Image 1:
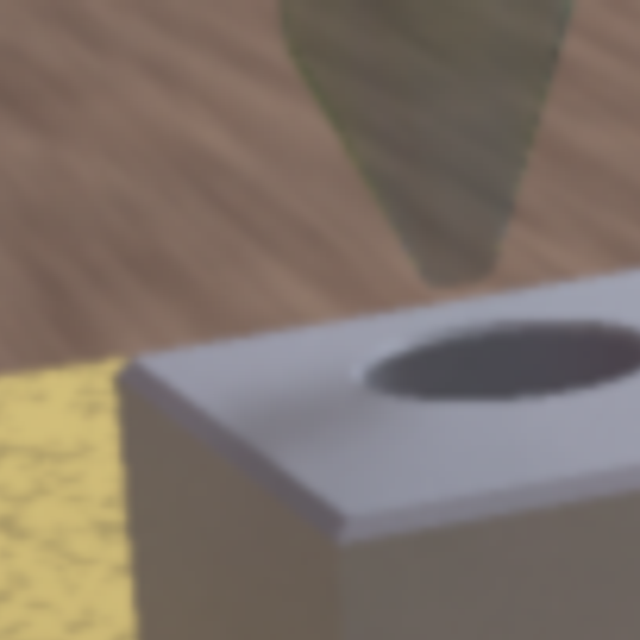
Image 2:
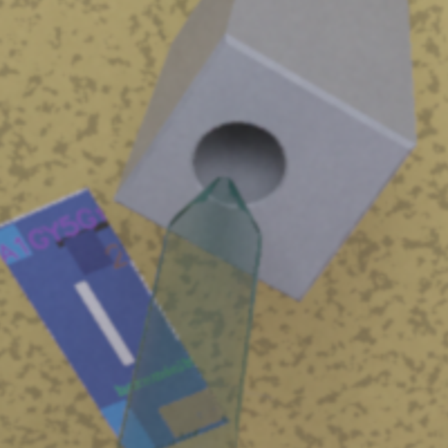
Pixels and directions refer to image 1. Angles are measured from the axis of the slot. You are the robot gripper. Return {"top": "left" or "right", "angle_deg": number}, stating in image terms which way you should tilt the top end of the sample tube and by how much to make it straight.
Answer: {"top": "right", "angle_deg": 4}
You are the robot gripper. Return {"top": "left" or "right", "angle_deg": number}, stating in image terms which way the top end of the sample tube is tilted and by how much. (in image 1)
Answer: {"top": "left", "angle_deg": 4}
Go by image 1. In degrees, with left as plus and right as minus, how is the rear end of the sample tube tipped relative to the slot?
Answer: +4°
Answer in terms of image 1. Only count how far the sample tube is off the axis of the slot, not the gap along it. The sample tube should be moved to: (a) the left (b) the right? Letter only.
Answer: b
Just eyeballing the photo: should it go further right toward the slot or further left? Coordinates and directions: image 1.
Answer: It should go further right.
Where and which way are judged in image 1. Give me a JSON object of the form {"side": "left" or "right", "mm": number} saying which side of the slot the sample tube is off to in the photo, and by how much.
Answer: {"side": "left", "mm": 2.0}
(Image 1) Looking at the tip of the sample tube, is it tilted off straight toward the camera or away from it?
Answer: Away
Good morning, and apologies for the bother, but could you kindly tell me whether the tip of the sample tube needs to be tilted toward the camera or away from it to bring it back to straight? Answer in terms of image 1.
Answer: Toward
